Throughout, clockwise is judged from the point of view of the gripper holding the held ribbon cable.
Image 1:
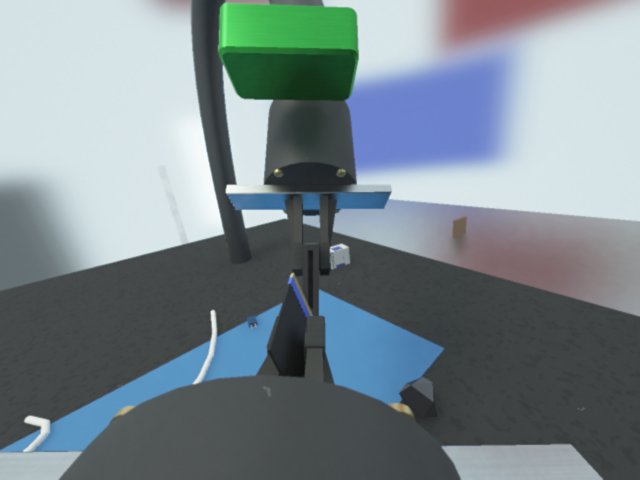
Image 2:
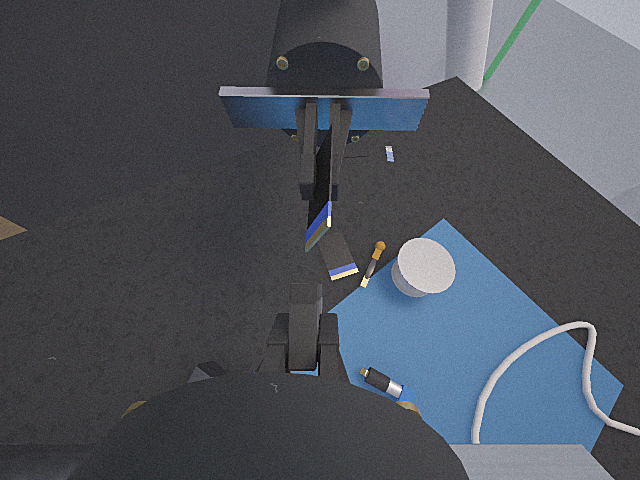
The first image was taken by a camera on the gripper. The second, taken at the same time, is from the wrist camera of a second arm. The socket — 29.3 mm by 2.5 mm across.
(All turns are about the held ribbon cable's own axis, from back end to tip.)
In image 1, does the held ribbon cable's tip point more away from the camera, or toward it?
away
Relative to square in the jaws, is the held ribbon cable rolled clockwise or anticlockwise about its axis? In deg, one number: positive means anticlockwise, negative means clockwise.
22
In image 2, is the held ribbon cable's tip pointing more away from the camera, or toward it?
toward
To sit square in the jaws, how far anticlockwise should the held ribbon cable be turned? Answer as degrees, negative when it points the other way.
-22
